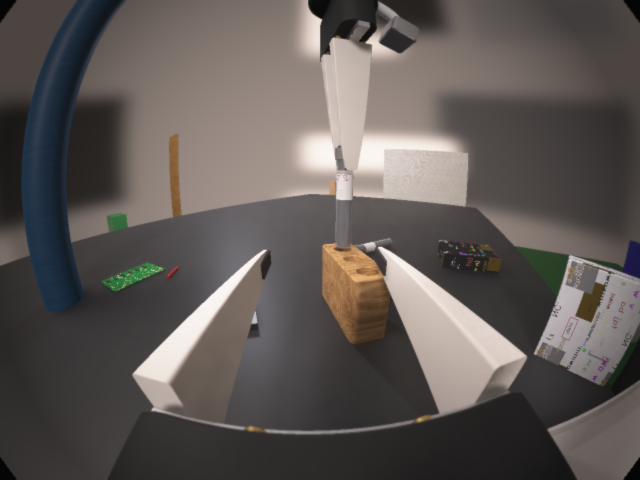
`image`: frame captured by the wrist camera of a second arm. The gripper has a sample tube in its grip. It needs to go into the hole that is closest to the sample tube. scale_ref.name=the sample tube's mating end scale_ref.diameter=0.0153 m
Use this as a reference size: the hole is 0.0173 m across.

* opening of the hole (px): (342, 248)
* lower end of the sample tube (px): (343, 246)
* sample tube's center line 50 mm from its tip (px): (344, 194)
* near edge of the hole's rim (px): (342, 251)
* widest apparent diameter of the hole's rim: 17 px
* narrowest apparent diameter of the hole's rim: 5 px
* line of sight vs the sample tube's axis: 72°
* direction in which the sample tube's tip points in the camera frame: [0.00, 0.96, 0.29]
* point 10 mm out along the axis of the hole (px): (342, 239)
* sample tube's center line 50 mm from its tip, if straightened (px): (344, 194)
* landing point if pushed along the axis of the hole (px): (342, 250)
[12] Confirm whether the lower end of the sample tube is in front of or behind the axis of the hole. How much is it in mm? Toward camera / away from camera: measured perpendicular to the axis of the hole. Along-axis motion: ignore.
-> Can't tell exactly from this view: somewhere between 10.0 mm in front and 4.0 mm behind. A closer look or another angle would help.
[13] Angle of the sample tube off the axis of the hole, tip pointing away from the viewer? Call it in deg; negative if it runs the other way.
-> 1
